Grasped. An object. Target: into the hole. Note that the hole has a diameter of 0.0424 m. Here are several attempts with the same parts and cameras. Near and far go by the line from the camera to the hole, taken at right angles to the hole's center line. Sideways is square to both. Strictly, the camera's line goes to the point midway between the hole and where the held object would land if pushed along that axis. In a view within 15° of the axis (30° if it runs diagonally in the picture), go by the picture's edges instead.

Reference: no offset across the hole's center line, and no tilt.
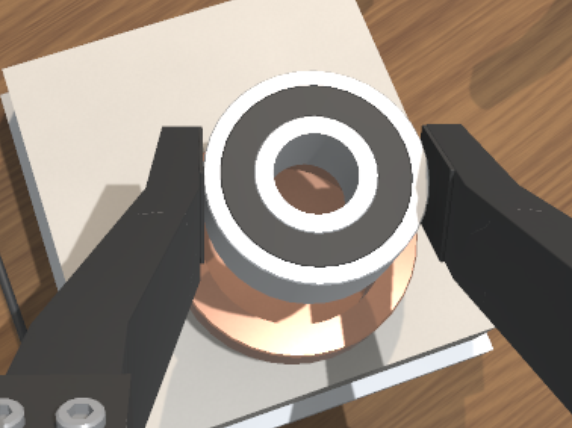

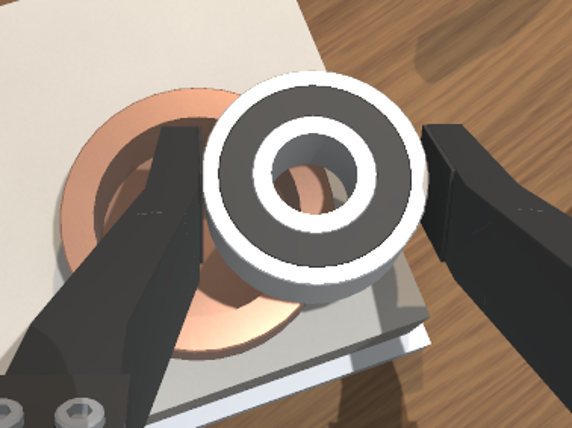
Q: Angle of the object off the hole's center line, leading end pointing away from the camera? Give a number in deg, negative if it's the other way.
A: 0
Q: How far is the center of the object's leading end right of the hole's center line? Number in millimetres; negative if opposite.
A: 22
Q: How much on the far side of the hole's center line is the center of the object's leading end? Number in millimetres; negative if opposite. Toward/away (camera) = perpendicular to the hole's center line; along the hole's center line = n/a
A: 6
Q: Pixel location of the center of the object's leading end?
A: [308, 201]
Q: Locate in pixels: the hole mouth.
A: [197, 213]
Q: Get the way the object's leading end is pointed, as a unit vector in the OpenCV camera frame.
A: [0.04, 0.32, 0.95]

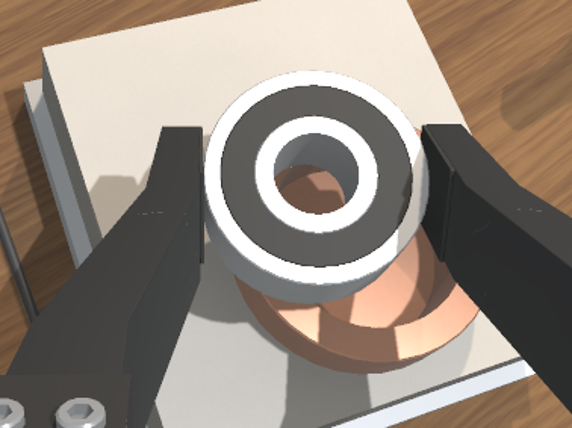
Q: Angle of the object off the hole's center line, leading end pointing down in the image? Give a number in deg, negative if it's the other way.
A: -5
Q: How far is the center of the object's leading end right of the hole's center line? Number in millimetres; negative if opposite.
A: -16
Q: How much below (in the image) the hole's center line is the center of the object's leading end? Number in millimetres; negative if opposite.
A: -2
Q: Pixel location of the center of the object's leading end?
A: [305, 201]
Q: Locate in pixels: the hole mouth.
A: [369, 229]
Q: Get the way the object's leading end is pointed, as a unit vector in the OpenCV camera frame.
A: [-0.01, 0.32, 0.95]

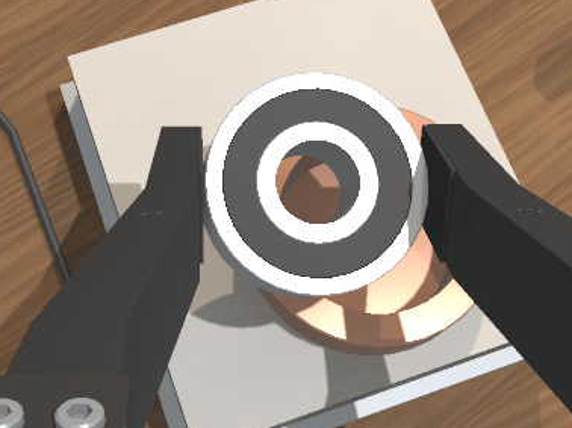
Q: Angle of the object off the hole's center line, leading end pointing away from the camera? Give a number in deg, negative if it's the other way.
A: 9
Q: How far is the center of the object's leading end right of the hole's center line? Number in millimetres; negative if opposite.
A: -16
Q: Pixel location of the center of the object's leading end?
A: [301, 194]
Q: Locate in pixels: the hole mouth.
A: [373, 218]
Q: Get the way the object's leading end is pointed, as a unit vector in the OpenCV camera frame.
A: [-0.06, 0.15, 0.99]

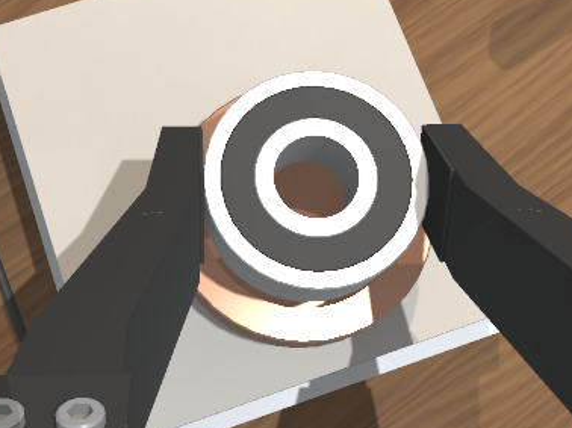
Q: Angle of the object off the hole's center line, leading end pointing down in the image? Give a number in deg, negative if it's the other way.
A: 0
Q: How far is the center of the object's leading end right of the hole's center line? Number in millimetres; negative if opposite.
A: 0
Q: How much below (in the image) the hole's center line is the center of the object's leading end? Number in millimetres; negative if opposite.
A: 0
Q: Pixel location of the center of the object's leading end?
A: [305, 198]
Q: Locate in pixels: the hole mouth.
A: [301, 207]
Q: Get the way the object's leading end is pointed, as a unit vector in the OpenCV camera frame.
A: [-0.01, 0.26, 0.97]
